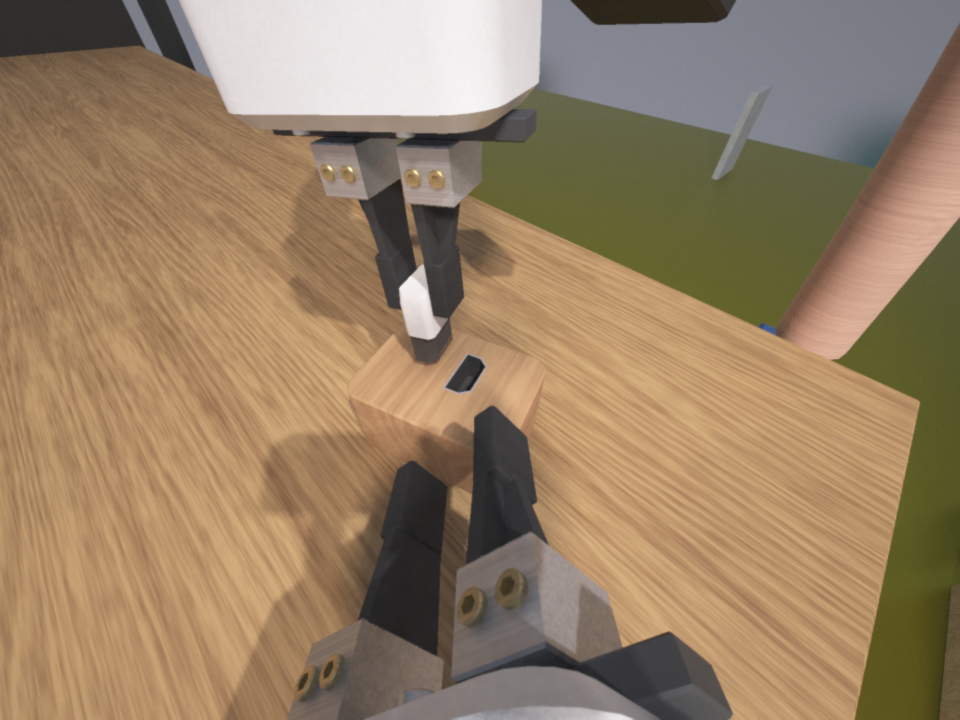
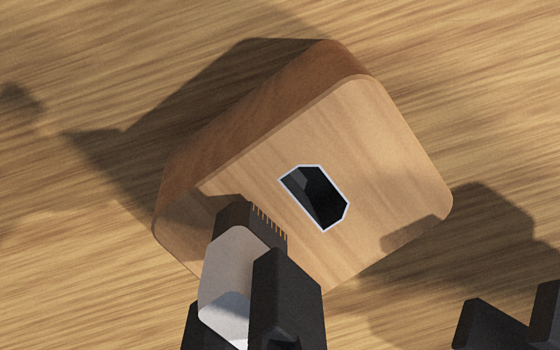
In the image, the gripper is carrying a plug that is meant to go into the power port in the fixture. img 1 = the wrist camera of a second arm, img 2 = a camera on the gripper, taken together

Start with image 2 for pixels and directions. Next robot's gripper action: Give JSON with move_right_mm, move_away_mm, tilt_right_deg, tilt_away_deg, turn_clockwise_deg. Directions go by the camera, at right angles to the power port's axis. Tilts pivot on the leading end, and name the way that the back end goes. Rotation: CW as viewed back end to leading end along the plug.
{"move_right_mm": 20.0, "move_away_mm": -3.7, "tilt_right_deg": 6, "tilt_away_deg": -1, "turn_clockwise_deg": 5}
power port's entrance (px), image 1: (467, 374)
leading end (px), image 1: (436, 347)
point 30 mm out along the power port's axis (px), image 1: (467, 327)
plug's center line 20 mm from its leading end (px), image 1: (430, 314)
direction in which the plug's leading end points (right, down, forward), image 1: [0.06, 0.73, 0.68]
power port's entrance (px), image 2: (317, 195)
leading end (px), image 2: (256, 227)
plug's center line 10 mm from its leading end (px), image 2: (254, 248)
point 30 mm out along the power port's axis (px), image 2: (338, 257)
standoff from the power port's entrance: 4.3 mm
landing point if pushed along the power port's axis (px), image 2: (255, 219)
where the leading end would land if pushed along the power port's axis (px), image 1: (437, 353)

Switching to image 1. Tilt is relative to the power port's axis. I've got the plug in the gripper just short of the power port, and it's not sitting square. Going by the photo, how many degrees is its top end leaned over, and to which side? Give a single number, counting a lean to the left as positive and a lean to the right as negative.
4°

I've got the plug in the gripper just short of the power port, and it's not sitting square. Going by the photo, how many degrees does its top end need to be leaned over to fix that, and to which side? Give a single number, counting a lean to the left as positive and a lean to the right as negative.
-4°

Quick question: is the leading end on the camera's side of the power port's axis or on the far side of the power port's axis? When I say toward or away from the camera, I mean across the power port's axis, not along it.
far side
